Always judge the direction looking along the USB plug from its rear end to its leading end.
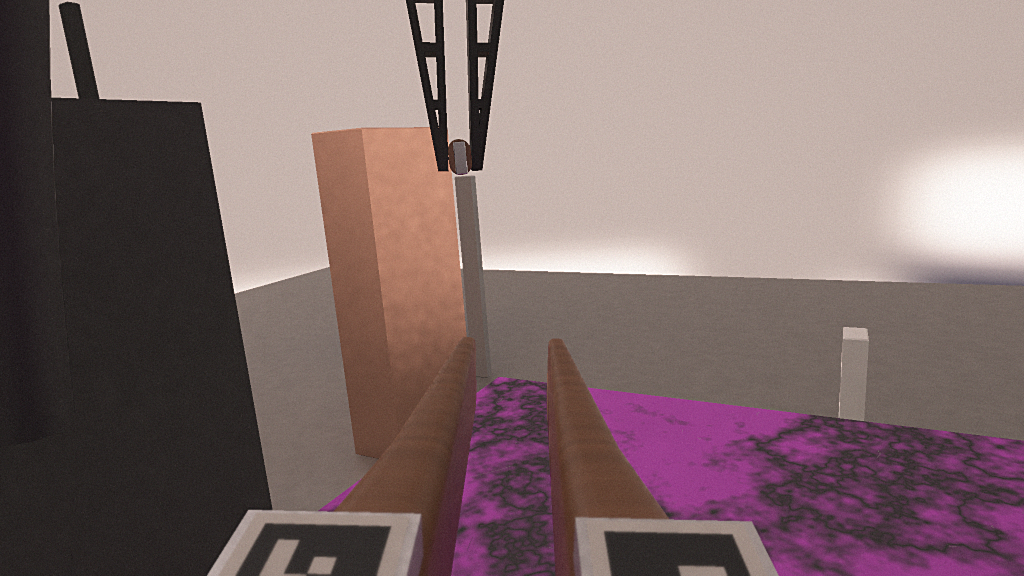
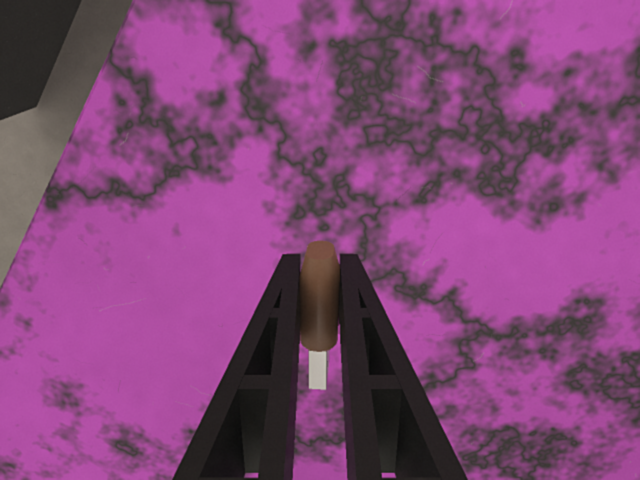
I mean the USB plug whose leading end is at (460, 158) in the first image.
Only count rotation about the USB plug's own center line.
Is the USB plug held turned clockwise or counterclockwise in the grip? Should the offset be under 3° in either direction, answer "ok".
Clockwise
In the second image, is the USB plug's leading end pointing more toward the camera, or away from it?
Away
